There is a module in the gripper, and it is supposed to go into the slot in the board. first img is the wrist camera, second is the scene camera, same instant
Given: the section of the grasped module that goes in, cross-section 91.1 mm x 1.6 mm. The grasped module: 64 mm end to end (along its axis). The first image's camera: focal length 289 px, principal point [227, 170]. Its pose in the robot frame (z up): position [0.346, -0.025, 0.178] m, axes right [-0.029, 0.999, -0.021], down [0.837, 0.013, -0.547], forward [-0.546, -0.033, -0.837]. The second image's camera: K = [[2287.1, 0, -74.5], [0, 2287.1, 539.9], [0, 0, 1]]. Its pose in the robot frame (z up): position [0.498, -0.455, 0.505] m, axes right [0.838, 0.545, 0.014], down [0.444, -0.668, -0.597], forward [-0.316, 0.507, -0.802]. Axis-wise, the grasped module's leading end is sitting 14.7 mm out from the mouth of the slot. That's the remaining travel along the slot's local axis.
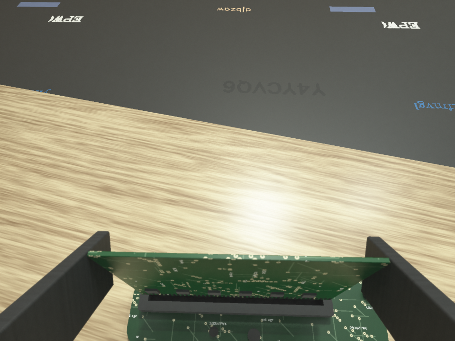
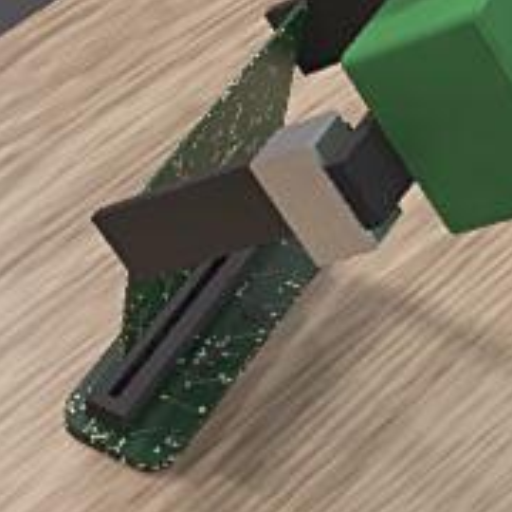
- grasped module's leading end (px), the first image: [235, 295]
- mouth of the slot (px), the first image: [235, 299]
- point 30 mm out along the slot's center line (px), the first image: [235, 288]
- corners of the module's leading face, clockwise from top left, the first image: [147, 291], [325, 296], [325, 299], [147, 294]
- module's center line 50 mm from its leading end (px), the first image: [235, 268]
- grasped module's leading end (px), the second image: [198, 261]
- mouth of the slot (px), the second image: [192, 296]
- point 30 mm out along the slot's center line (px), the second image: [203, 223]
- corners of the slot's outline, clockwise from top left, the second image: [260, 201], [269, 205], [118, 397], [108, 392]
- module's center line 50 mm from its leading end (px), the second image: [219, 132]
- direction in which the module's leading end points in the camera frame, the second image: [-0.02, 0.60, 0.80]
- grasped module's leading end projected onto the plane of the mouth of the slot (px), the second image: [193, 296]
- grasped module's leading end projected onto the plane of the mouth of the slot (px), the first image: [235, 300]
